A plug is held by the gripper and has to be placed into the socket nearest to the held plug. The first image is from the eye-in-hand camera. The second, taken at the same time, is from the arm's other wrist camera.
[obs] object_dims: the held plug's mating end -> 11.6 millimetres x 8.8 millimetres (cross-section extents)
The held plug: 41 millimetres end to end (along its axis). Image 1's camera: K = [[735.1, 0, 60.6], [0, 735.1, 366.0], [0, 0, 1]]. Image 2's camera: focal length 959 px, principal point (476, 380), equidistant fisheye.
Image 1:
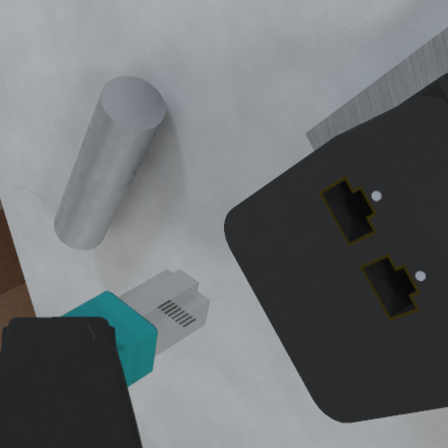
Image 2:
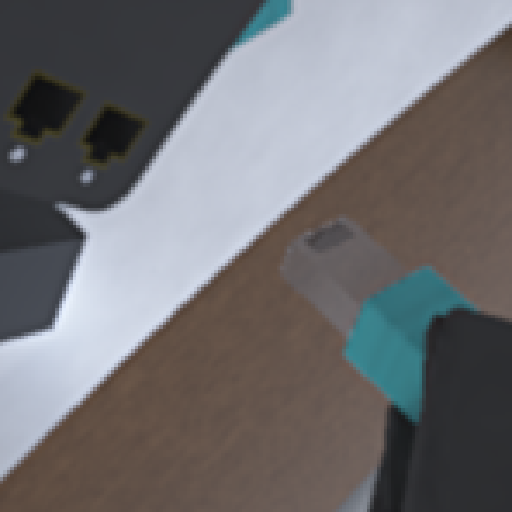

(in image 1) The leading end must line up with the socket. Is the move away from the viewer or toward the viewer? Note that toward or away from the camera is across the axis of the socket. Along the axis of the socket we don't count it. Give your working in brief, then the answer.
Image 1: leading end at (186, 296), socket at (347, 211)
Image 2: leading end at (312, 244), socket at (114, 132)
Let g be the gap along the axis, d the offset away from image 1's camera, and s the offset downward in image 1
s ≈ -0.7 mm
In image 1 it looks 32.7 mm out along the axis: 0.69 g + 0.72 d = 32.7
In image 2 it looks -6.0 mm across the axis (down is positive): -0.98 d + 0.18 s = -6.0
Solving: g = 41.1 mm, d = 6.0 mm
So: Toward

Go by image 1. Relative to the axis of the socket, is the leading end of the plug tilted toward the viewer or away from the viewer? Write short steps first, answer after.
Leading end at (186, 296)
10 mm back along its center line: (150, 318)
If it were straight, that would be at (147, 317)
The difference has a component of 1.3 px toward the viewer
At about 2.64 px/mm, that's 1.3 / 2.64 = 0.5 mm
Its rear end leans asin(0.5 / 10) = 3° that way, so its leading end points away from the viewer
So: Away

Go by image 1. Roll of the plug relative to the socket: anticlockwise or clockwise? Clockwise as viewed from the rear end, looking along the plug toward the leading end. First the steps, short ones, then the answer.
Across its leading end, its midline runs from (165, 281) to (208, 312)
Matched to the socket, that would run from (171, 270) to (201, 321)
So it's rolled about 36° anticlockwise
So: Anticlockwise
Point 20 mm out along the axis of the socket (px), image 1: (281, 248)
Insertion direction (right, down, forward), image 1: [0.81, -0.45, 0.38]
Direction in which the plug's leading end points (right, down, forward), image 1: [0.78, -0.47, 0.43]
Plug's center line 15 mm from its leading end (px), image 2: (384, 308)
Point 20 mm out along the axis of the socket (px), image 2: (192, 197)
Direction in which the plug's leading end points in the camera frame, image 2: [-0.73, -0.65, 0.21]
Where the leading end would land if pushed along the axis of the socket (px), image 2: (136, 103)
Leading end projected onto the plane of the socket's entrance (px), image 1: (327, 219)
